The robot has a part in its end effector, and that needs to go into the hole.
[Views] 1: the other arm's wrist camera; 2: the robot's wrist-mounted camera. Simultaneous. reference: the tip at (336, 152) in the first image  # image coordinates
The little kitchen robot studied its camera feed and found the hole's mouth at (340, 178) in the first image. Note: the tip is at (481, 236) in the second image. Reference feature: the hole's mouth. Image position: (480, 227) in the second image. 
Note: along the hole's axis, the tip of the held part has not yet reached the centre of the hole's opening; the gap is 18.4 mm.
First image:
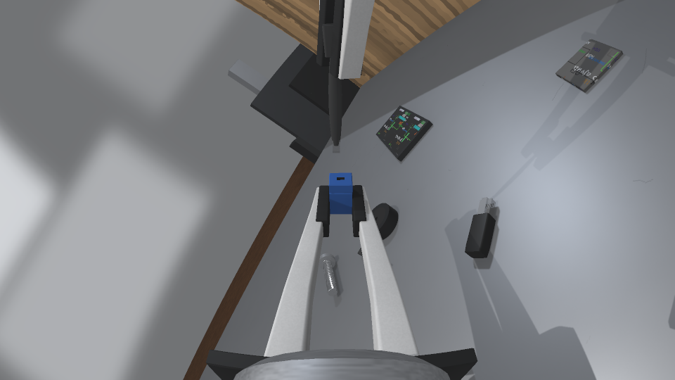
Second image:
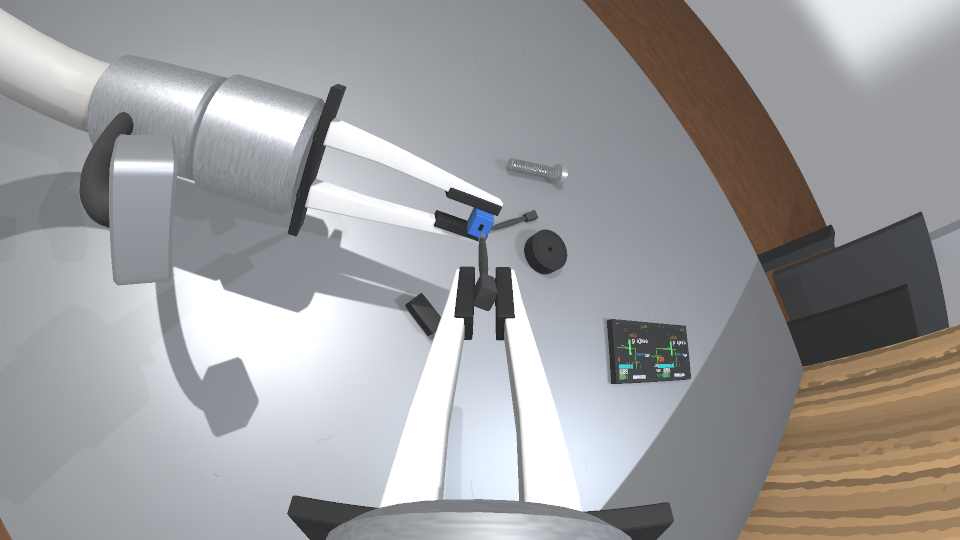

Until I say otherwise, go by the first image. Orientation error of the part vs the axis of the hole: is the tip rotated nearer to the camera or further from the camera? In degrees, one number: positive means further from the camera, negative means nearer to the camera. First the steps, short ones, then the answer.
If it were straight, the part would be seen about 56° from end-on
It's seen about 56° from end-on
Its rear end leans 56 - 56 = 0°
=> 0

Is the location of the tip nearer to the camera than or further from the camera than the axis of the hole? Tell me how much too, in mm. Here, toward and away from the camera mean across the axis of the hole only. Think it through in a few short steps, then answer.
The first image: tip at (336, 152), hole at (340, 178)
The second image: tip at (481, 236), hole at (480, 227)
Let g be the gap along the axis, d the offset away from the first image's camera, and s the offset to the right in the first image
s ≈ -2.1 mm
In the first image it looks 13.5 mm out along the axis: 0.77 g + 0.64 d + 0.01 s = 13.5
In the second image it looks 0.1 mm across the axis (right is positive): 0.88 d - 0.47 s = 0.1
Solving: g = 18.4 mm, d = -1.0 mm
=> Nearer, 1.0 mm

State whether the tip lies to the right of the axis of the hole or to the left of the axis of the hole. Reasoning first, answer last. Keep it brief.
Tip at (336, 152), hole at (340, 178)
Gap along the axis ≈ 18.4 mm
Pushed straight in, it lands at (336, 179)
Its miss has a component of 3.8 px to the left
Scale that way ≈ 1.81 px/mm
Offset = 3.8 / 1.81 = 2.1 mm
=> Left

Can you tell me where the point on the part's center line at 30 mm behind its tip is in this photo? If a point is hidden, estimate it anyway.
(335, 97)

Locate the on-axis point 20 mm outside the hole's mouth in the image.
(340, 148)

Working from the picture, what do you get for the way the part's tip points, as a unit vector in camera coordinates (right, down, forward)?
[0.02, 0.74, 0.68]

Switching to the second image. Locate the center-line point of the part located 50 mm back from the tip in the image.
(484, 282)

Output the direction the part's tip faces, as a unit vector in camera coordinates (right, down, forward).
[-0.01, -0.47, 0.88]

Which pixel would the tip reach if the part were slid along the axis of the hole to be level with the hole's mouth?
(480, 223)
